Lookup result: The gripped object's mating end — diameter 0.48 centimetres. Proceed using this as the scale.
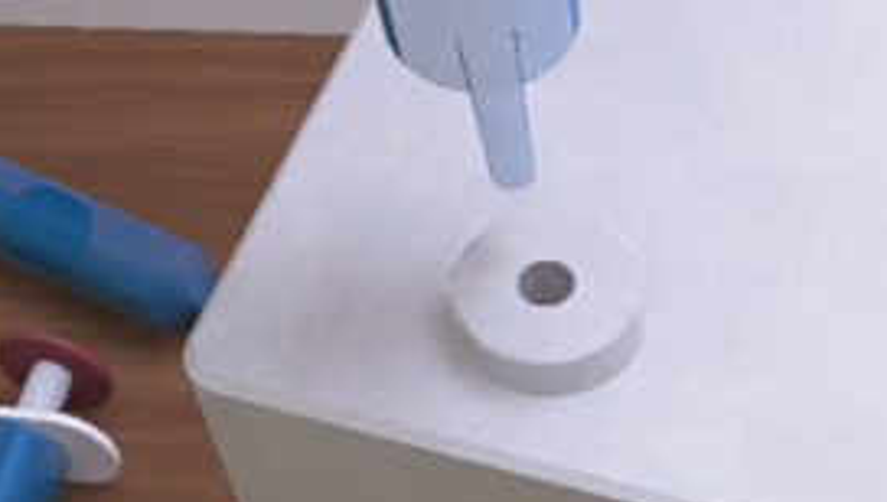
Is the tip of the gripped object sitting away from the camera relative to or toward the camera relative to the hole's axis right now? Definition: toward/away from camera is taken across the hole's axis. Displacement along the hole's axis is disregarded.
away
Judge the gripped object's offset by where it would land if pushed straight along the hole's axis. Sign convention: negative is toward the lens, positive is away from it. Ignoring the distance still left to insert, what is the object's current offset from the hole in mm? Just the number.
5.0
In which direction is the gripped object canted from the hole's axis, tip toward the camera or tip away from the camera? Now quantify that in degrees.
away, 4°
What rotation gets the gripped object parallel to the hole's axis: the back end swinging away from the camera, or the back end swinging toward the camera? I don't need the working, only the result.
away
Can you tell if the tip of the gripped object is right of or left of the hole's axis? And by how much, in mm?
left, 1.1 mm
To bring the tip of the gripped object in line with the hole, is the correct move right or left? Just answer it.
right
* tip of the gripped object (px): [512, 173]
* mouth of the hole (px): [546, 283]
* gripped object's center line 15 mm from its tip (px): [491, 62]
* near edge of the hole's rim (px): [550, 306]
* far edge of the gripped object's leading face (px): [509, 155]
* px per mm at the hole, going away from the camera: 8.9
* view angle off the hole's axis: 38°
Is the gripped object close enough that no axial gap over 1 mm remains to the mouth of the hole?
no
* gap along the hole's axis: 9.4 mm
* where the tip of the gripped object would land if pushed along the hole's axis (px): [525, 241]
